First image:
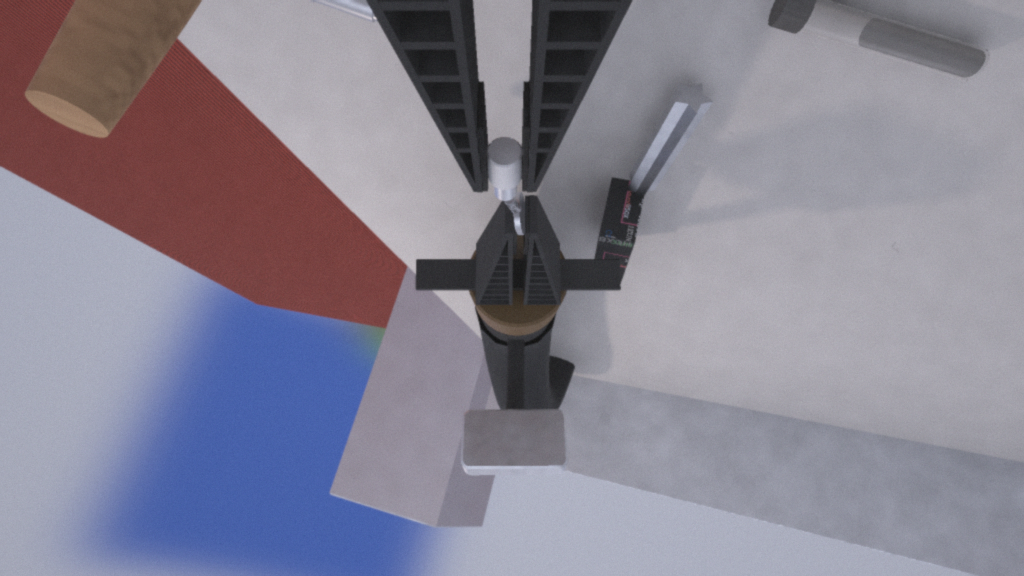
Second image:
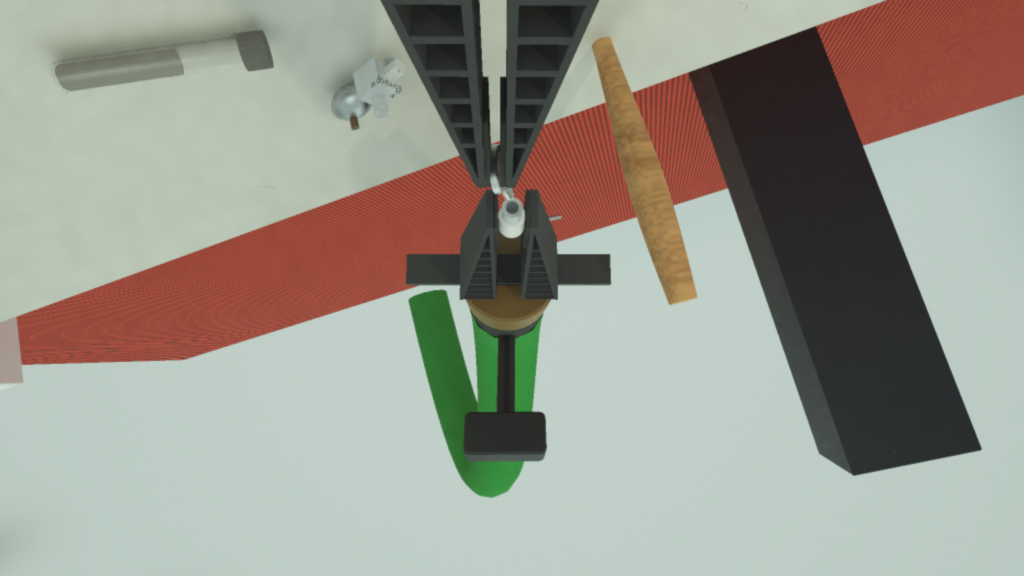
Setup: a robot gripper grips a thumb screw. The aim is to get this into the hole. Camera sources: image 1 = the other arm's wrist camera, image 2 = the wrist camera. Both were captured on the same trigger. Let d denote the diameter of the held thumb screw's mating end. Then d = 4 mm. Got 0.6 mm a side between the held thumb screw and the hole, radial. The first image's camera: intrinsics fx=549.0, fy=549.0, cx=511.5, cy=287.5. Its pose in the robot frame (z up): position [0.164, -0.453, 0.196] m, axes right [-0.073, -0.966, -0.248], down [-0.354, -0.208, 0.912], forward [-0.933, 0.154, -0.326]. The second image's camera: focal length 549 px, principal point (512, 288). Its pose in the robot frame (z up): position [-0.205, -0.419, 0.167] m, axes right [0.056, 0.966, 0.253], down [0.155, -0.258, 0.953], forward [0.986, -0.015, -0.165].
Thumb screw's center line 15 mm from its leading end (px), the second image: (499, 173)
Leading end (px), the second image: (509, 195)
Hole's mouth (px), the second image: (512, 207)
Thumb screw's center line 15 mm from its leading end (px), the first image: (518, 211)

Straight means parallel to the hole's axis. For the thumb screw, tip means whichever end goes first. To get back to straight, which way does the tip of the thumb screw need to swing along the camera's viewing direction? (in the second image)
Away from the camera

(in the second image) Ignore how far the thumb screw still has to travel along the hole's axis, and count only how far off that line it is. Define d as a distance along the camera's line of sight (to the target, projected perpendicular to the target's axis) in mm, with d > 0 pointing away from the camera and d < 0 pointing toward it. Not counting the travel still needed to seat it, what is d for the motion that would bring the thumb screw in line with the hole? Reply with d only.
-1.5
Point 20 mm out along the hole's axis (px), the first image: (505, 217)
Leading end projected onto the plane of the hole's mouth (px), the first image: (509, 186)

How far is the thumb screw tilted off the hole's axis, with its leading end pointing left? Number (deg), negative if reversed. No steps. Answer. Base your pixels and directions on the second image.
-13.7
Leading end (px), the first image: (509, 199)
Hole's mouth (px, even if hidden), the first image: (505, 190)
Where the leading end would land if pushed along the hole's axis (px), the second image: (508, 203)
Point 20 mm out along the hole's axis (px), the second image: (513, 189)
